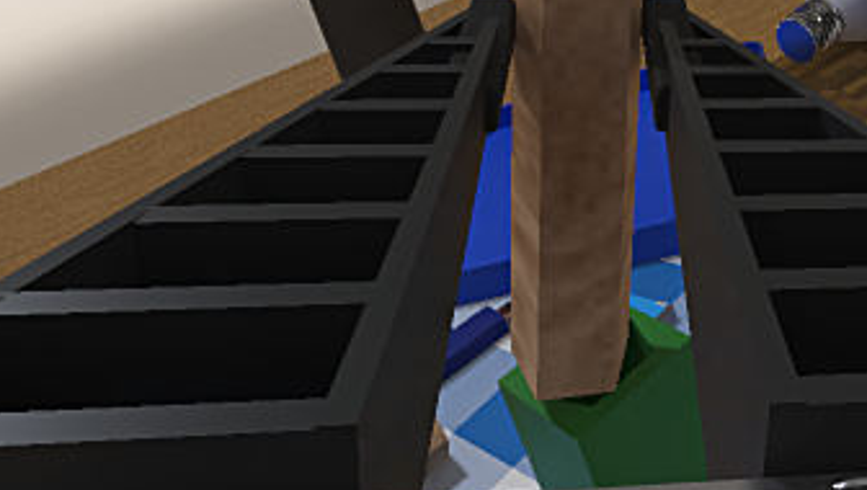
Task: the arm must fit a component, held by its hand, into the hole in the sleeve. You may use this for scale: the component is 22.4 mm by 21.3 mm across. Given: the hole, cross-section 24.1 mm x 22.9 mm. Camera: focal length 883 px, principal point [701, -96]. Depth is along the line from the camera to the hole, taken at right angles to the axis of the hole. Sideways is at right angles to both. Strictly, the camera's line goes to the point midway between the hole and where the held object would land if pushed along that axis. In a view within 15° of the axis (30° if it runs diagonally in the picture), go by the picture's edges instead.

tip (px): [571, 356]
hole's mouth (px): [593, 359]
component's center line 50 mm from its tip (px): [578, 114]
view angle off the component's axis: 48°
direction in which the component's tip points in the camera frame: [-0.06, 0.97, 0.25]
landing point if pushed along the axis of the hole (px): [579, 375]

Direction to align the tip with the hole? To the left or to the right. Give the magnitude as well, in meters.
right, 0.003 m

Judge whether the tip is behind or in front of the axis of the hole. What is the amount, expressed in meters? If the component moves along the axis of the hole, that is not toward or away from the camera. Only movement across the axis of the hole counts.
in front, 0.002 m

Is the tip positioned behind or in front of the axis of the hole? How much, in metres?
in front, 0.002 m

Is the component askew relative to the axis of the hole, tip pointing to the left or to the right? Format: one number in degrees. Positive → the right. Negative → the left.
-18

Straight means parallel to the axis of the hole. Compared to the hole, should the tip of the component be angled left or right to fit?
Right.

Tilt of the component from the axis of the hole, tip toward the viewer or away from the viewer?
away
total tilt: 21°
